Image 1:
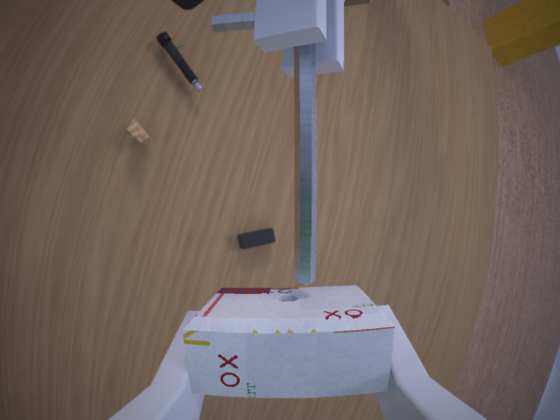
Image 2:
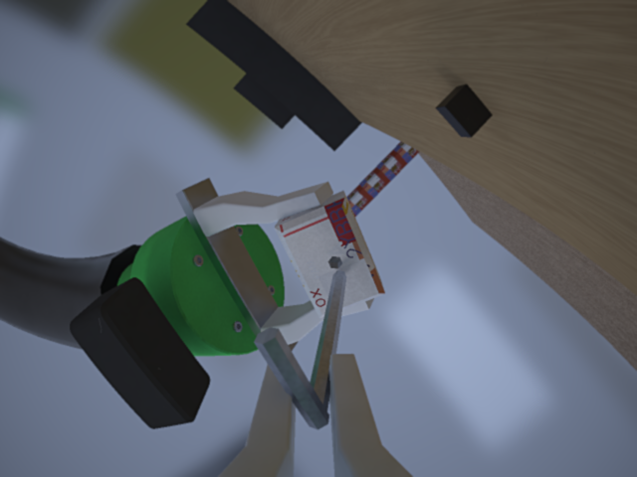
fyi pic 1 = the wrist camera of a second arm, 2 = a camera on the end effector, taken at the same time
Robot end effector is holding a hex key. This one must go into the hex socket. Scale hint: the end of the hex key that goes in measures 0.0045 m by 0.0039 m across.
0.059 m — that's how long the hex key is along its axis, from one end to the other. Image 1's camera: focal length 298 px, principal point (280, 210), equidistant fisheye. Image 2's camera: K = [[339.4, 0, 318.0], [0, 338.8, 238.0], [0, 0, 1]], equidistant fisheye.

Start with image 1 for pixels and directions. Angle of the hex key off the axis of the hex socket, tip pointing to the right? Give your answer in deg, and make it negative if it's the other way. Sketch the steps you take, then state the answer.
Tip at (304, 281)
30 mm back along its center line: (305, 137)
If it were straight, that would be at (301, 140)
The difference has a component of 4.1 px to the right
At about 4.82 px/mm, that's 4.1 / 4.82 = 0.9 mm
Its back end leans asin(0.9 / 30) = 2° that way, so its tip points to the left
Answer: -2
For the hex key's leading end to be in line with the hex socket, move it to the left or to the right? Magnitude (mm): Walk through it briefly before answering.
Tip at (304, 281), hex socket at (288, 298)
Gap along the axis ≈ 3.7 mm
Pushed straight in, it lands at (304, 298)
Its miss has a component of 16.5 px to the right
Scale that way ≈ 4.66 px/mm
Offset = 16.5 / 4.66 = 3.5 mm
Answer: Left, 3.5 mm
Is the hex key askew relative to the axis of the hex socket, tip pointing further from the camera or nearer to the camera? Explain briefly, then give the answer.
If it were straight, the hex key would be seen about 77° from end-on
It's seen about 70° from end-on
Its back end leans 77 - 70 = 7° nearer to the camera, so its tip points further from the camera
Answer: Further
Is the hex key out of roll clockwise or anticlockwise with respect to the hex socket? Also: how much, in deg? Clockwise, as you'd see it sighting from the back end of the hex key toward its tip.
Clockwise, 2°
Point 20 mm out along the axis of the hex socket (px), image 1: (286, 205)
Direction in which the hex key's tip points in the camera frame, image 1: [0.00, 0.99, 0.11]
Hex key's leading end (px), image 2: (339, 275)
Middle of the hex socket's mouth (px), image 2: (335, 262)
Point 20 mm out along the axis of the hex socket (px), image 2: (335, 288)
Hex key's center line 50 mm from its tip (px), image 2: (320, 387)
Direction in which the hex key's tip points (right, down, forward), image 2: [0.13, -0.36, 0.92]
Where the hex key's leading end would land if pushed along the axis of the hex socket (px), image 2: (339, 271)
